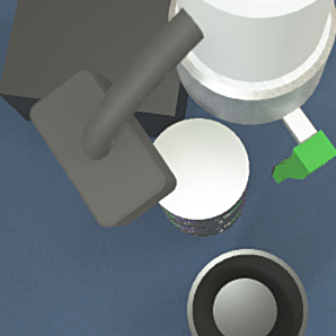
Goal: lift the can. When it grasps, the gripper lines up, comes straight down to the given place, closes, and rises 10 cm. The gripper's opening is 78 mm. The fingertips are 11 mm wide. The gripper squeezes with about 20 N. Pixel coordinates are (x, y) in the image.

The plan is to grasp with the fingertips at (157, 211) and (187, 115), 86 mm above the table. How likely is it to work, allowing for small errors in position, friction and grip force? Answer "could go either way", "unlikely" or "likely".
could go either way
